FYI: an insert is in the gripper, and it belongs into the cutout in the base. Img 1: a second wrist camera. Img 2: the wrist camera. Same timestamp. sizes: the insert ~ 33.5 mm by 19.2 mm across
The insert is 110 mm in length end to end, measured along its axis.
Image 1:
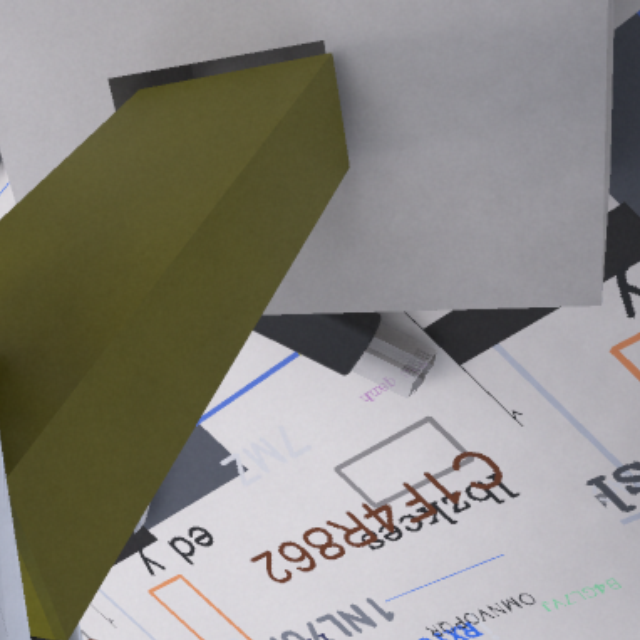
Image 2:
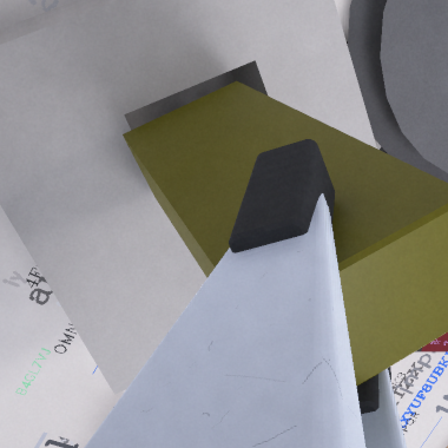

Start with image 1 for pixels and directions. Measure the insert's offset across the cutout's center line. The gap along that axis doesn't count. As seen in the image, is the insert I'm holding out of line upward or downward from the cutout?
upward

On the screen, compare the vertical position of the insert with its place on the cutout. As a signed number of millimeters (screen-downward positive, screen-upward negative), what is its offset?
-2.3 mm

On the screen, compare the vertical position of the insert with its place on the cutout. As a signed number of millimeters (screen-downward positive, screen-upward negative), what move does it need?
+2.3 mm

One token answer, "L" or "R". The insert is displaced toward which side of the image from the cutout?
R

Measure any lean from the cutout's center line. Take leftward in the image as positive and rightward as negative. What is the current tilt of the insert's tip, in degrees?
-2°

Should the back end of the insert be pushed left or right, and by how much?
Right, 2°

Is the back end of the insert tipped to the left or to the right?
left

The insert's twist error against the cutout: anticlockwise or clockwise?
The twist error is anticlockwise.

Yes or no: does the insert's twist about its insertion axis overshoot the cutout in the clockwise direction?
No
